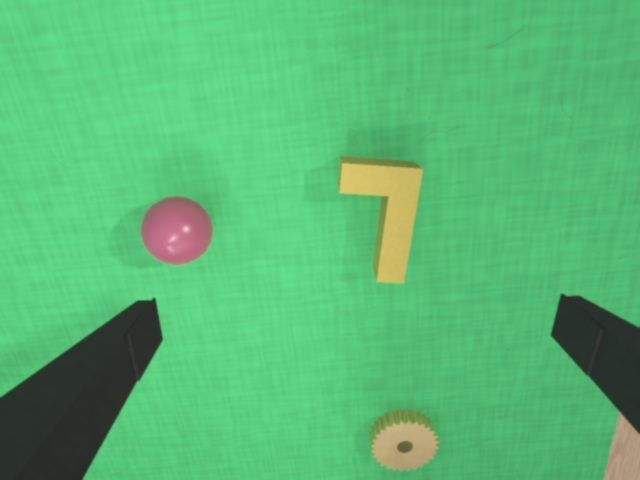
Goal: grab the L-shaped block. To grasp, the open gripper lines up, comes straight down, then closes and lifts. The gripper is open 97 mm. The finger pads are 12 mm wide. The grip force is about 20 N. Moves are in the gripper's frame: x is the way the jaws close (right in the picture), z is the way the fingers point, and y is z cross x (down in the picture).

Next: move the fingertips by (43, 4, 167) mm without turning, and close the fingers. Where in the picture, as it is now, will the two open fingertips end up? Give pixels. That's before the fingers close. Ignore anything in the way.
(323, 176) and (477, 175)

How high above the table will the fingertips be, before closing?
10 mm

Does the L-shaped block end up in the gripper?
Yes

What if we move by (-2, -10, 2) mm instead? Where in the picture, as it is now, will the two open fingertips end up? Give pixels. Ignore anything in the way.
(148, 280) and (551, 276)

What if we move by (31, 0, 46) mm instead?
(294, 244) and (570, 242)
